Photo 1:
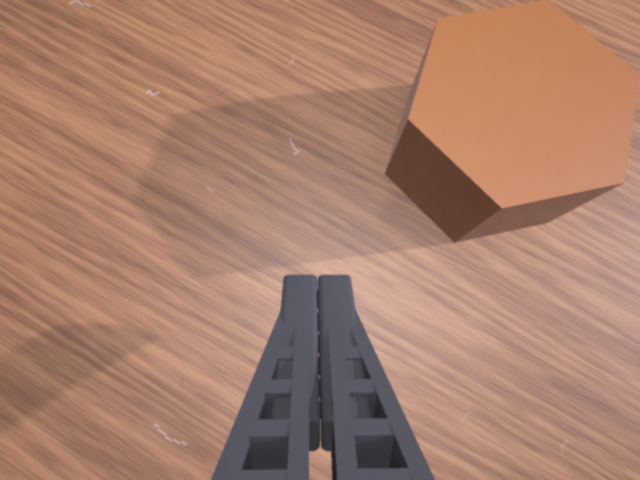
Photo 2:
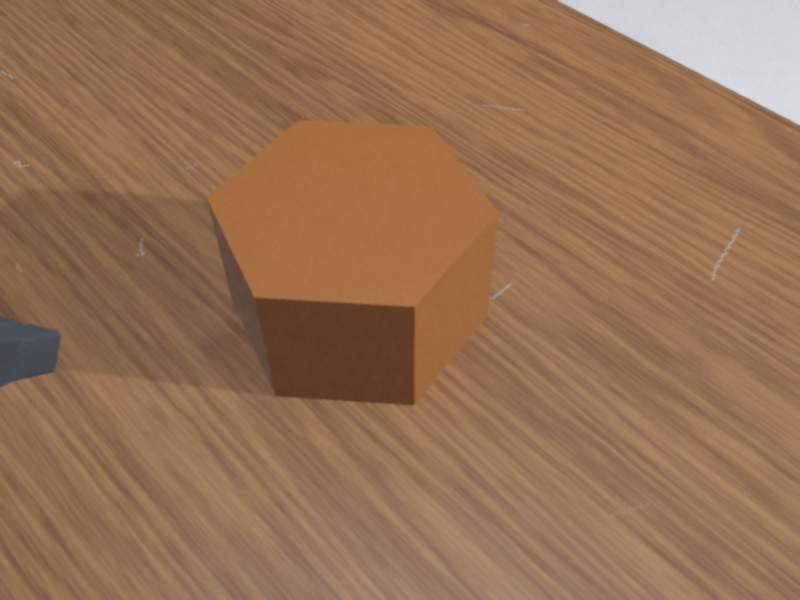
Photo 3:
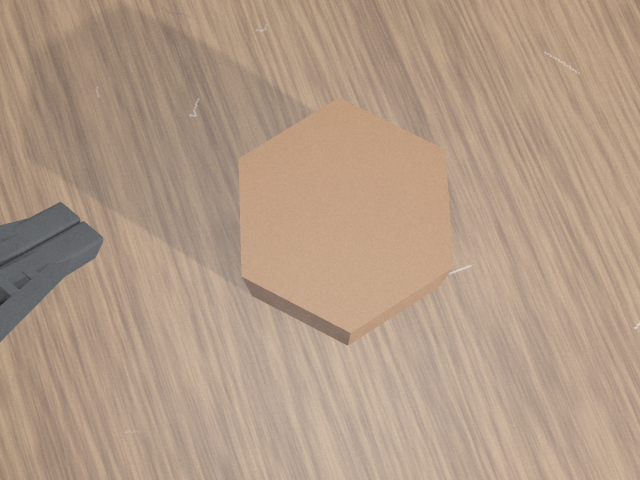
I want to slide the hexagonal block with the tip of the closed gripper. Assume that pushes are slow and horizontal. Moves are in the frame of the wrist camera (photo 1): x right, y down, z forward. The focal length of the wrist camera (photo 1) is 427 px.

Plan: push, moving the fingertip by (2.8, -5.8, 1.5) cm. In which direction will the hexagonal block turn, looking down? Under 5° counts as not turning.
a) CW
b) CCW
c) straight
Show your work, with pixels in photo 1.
The push goes from (317, 288) to (410, 89).
In photo 1, it goes mostly up.
The center of mass is at (497, 130). Projected to the push's height, it's at (511, 114).
The push's line passes left of the center of mass.
Pushing up, left of the center of mass, turns it clockwise.
Answer: a

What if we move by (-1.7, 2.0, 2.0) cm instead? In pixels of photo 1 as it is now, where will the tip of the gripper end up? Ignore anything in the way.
(263, 345)
